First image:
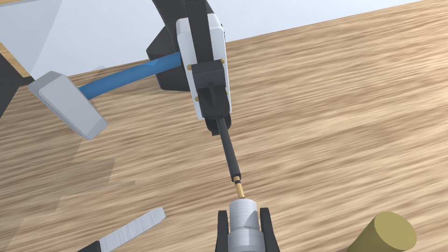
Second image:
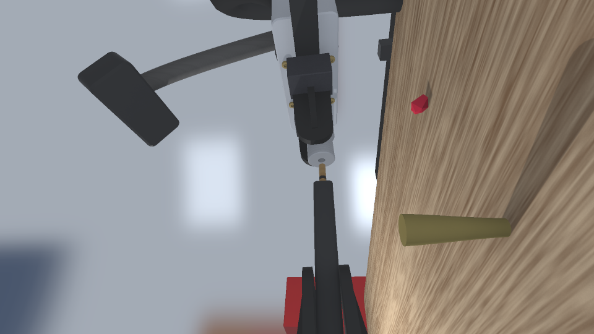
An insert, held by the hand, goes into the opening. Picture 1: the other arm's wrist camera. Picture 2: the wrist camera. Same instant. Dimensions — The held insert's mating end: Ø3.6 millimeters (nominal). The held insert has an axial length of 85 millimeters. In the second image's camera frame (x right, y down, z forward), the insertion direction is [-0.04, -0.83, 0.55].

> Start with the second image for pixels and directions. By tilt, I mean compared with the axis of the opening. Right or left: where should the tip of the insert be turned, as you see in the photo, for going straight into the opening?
left

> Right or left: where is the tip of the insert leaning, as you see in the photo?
right

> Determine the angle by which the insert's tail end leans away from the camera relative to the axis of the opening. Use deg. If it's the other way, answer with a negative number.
-10

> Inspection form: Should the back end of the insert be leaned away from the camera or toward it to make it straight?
The back end should be leaned 10° away from the camera.

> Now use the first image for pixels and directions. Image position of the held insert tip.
[242, 198]

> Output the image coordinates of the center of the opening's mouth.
[242, 204]

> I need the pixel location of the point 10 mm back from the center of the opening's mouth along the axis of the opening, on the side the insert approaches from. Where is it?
[241, 187]

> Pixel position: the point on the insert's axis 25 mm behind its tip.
[231, 161]

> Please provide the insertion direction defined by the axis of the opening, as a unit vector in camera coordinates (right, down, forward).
[0.02, 0.71, -0.71]

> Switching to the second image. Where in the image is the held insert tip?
[322, 165]

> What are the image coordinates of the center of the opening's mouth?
[321, 160]

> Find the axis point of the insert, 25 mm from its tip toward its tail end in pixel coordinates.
[323, 203]

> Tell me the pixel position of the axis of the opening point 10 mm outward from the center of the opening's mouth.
[323, 176]

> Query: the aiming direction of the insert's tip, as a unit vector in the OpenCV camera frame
[0.03, -0.72, 0.69]

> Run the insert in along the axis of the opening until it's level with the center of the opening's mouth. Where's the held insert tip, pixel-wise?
[321, 160]

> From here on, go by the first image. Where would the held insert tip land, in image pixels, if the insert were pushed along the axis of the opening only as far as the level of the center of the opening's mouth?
[242, 204]
